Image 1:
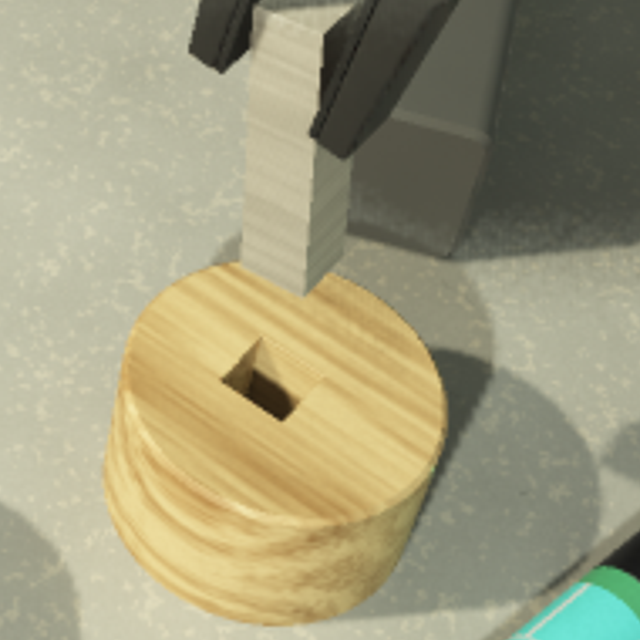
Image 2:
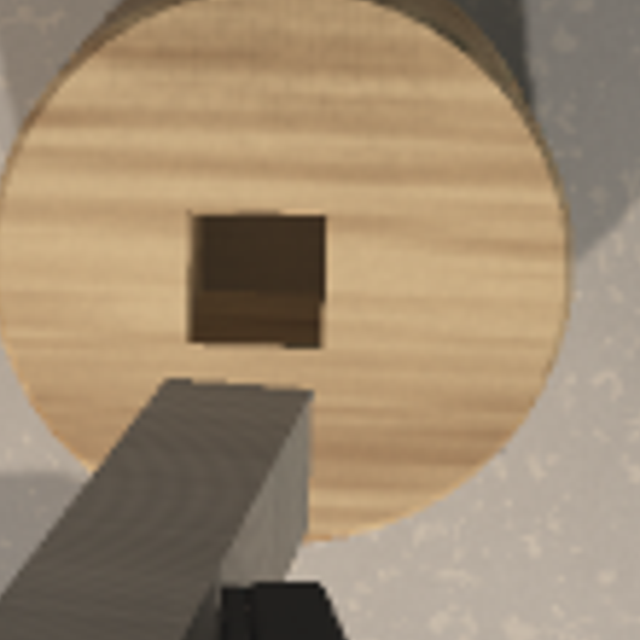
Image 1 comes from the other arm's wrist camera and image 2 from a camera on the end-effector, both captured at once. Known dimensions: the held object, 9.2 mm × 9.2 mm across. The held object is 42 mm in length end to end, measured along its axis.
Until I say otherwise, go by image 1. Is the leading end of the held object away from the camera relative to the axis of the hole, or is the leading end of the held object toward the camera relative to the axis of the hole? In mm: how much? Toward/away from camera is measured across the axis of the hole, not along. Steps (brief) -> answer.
Image 1: tip at (291, 261), hole at (272, 378)
Image 2: tip at (237, 453), hole at (257, 279)
Let g be the gap along the axis, d the offset away from image 1's camera, and s the offset to the right in image 1
s ≈ -1.4 mm
In image 1 it looks 14.7 mm out along the axis: 0.62 g + 0.79 d = 14.7
In image 2 it looks 10.9 mm out along the axis: 0.26 g - 0.85 d - 0.46 s = 10.9
Solving: g = 28.1 mm, d = -3.5 mm
Final answer: Toward, 3.5 mm

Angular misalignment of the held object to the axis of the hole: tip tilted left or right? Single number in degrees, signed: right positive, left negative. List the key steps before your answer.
Tip at (291, 261)
30 mm back along its center line: (304, 80)
If it were straight, that would be at (335, 97)
The difference has a component of 34.4 px left
At about 8.73 px/mm, that's 34.4 / 8.73 = 3.9 mm
Its rear end leans asin(3.9 / 30) = 7° that way, so its tip points right
Final answer: 7

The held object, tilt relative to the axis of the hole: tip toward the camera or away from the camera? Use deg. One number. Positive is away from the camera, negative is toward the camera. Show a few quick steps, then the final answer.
If it were straight, the held object would be seen about 41° from end-on
It's seen about 45° from end-on
Its rear end leans 45 - 41 = 4° away from the camera, so its tip points toward the camera
Final answer: -4

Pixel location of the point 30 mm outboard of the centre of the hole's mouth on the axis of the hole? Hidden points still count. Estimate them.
(310, 236)

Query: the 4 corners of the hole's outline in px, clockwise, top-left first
(261, 336), (323, 376), (282, 422), (220, 380)

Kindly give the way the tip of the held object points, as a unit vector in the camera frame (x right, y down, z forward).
[0.07, 0.78, 0.63]

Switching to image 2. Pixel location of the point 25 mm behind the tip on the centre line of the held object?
(144, 612)

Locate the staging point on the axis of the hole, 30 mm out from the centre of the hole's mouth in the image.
(238, 406)

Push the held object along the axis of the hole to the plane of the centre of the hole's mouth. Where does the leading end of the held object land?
(255, 326)

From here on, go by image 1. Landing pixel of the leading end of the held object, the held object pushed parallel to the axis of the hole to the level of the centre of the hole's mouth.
(256, 394)
